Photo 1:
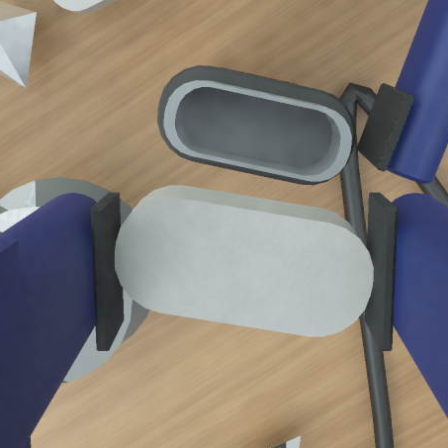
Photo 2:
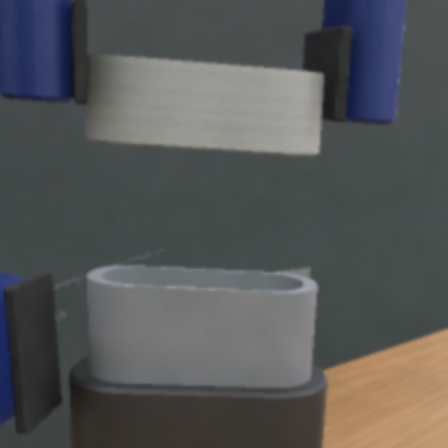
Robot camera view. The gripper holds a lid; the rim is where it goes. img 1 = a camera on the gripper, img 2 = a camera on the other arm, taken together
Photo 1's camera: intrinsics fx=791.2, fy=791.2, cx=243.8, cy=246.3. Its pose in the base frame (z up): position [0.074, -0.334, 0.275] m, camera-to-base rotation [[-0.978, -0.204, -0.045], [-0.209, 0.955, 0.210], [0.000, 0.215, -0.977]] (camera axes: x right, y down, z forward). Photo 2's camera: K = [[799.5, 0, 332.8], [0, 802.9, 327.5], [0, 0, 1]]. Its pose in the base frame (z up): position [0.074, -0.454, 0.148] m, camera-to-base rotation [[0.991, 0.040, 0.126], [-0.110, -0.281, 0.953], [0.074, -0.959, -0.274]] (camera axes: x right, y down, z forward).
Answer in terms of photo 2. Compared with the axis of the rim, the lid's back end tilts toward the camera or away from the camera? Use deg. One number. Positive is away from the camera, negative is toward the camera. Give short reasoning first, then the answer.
If it were straight, the lid would be seen about 86° from end-on
It's seen about 86° from end-on
Its back end leans 86 - 86 = 0°
Final answer: 0

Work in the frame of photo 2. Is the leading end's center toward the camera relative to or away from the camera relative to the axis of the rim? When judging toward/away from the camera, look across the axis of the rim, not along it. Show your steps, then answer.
Leading end at (204,145), rim at (204,278)
Gap along the axis ≈ 20.2 mm
Pushed straight on, it lands at (201,255)
Its miss has a component of 23.0 px away from the camera
Scale that way ≈ 1.19 px/mm
Offset = 23.0 / 1.19 = 19.3 mm
Final answer: away

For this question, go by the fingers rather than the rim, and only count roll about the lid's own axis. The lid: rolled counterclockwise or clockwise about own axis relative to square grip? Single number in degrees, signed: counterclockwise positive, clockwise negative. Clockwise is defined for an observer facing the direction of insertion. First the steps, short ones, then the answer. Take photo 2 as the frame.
Across its leading end, its midline runs from (86,137) to (317,153)
Square in the fingers, that would run from (85,139) to (314,151)
So it's rolled about 10° clockwise
Final answer: -10

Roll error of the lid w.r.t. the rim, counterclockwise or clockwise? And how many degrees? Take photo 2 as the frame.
counterclockwise, 3°

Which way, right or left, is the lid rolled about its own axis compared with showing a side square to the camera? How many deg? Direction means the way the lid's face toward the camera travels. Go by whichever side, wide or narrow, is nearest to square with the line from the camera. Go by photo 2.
0°
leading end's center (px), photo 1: (244,249)
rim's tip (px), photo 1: (257,131)
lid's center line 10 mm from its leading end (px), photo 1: (244,262)
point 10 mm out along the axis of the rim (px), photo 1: (258,135)
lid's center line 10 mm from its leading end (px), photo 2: (206,87)
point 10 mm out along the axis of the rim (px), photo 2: (206,218)
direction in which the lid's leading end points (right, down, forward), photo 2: [-0.07, 0.96, 0.27]
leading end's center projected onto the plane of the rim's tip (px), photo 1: (244,227)

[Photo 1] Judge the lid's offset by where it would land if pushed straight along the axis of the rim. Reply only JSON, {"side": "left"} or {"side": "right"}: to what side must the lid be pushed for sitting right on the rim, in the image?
{"side": "right"}
